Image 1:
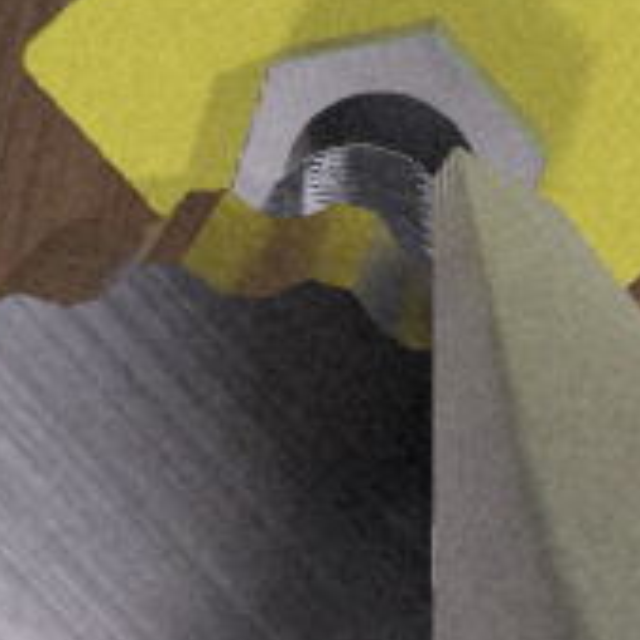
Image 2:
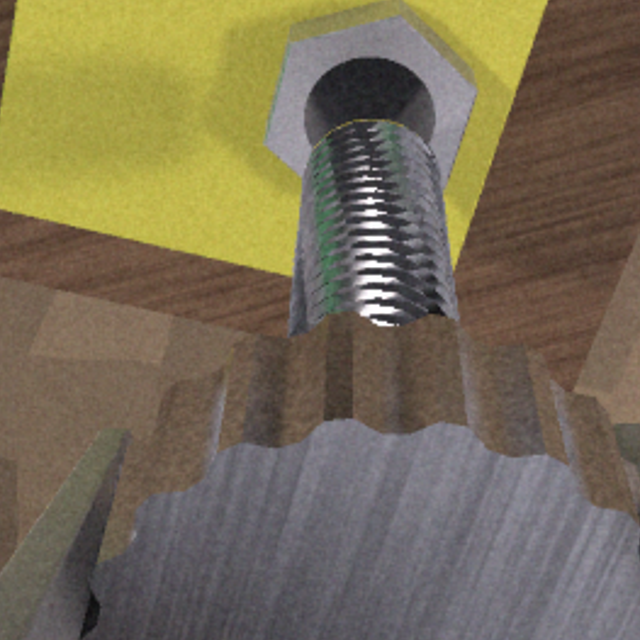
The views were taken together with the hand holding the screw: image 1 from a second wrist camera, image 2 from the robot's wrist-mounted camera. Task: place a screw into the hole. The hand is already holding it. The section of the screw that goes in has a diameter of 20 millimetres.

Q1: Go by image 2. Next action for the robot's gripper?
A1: It's lined up and straight, so slide it straight in.
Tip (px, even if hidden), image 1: (360, 241)
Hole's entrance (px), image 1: (381, 188)
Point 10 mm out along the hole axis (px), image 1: (373, 212)
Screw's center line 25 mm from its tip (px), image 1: (333, 323)
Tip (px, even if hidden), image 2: (371, 179)
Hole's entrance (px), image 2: (369, 119)
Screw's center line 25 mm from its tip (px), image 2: (372, 264)
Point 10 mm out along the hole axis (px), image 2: (370, 144)
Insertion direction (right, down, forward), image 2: [0.00, -0.45, 0.89]
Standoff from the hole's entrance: 21 mm
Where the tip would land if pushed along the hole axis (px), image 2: (369, 121)
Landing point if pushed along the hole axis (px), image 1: (378, 186)

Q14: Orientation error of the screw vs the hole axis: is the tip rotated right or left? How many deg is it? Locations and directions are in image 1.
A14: 0 degrees
